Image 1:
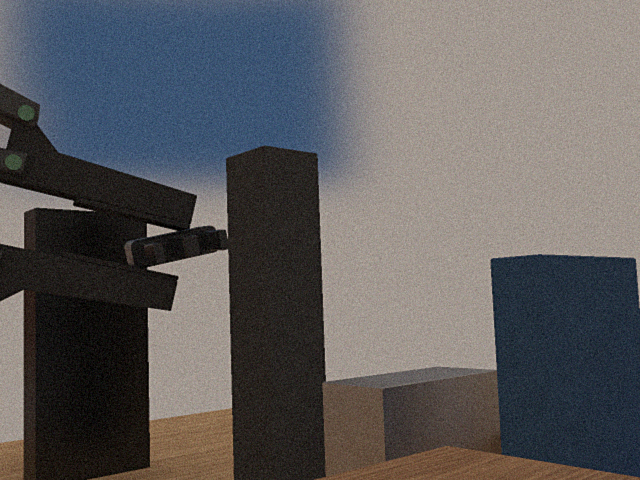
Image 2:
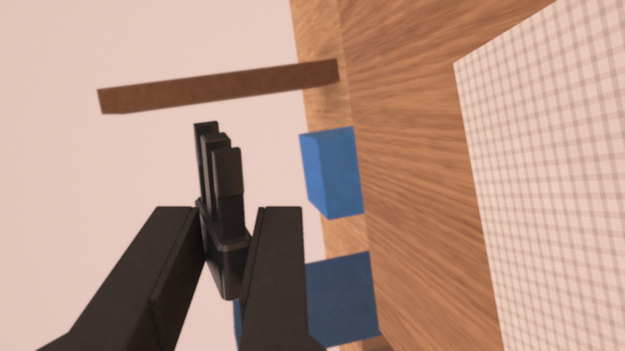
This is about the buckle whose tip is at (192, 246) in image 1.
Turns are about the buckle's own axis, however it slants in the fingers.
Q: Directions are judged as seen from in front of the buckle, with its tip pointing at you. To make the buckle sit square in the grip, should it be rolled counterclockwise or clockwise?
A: clockwise
